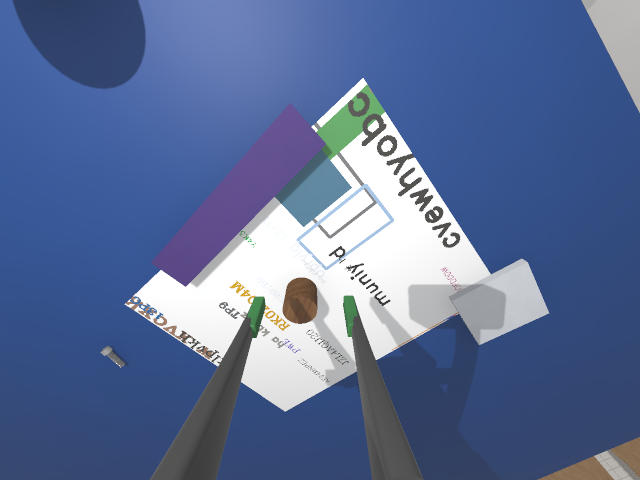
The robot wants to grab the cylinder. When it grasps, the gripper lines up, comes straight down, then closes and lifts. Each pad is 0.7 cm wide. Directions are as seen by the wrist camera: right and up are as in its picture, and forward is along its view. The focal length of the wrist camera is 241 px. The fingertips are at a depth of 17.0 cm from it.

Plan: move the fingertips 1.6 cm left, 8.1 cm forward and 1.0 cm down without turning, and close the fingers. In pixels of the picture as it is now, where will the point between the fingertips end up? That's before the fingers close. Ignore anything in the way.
[294, 291]

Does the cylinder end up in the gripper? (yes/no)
yes

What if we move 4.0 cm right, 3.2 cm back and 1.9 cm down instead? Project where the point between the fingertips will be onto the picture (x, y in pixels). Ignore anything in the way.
[370, 348]

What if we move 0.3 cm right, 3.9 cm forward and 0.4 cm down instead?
[310, 294]

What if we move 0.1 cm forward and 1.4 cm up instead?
[304, 281]

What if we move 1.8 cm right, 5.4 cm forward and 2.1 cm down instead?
[327, 308]

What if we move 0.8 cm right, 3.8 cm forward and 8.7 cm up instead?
[316, 189]

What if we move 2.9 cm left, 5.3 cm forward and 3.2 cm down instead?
[276, 321]

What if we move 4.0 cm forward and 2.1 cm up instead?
[307, 266]
